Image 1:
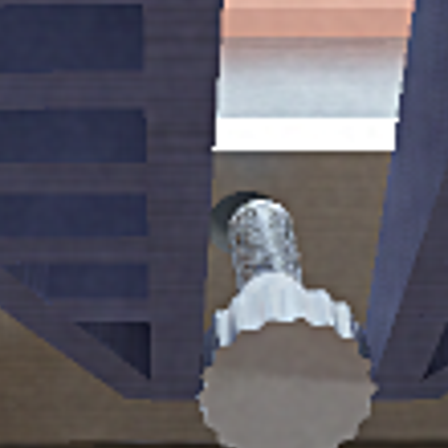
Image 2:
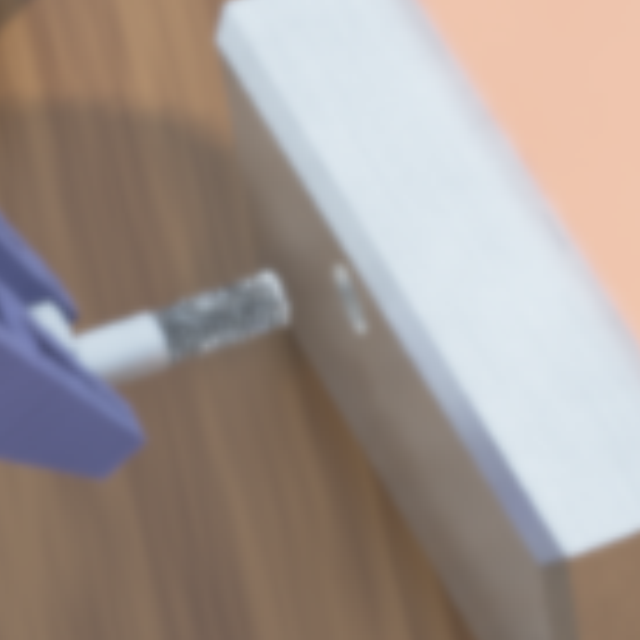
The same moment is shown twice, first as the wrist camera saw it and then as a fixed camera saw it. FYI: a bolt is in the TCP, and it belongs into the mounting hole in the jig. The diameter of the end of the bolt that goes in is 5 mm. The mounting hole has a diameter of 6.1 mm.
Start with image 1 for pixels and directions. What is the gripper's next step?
Shift the bolt 1.2 mm left and 3.5 mm farther from the camera. Then push it straight in.
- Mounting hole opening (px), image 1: (245, 224)
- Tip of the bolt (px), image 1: (260, 227)
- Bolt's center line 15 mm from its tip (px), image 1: (277, 331)
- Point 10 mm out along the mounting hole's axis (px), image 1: (251, 292)
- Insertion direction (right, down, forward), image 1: [-0.02, -0.57, 0.82]
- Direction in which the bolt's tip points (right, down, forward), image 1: [-0.04, -0.54, 0.84]
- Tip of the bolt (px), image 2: (276, 298)
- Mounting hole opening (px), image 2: (349, 297)
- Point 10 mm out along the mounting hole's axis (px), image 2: (239, 337)
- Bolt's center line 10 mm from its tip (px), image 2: (165, 337)
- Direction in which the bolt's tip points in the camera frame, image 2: [0.88, -0.32, 0.36]
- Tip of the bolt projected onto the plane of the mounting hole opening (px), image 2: (348, 272)
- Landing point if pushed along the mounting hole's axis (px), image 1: (256, 185)
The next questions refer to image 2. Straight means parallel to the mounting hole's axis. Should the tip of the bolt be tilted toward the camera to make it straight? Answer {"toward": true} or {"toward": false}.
{"toward": true}
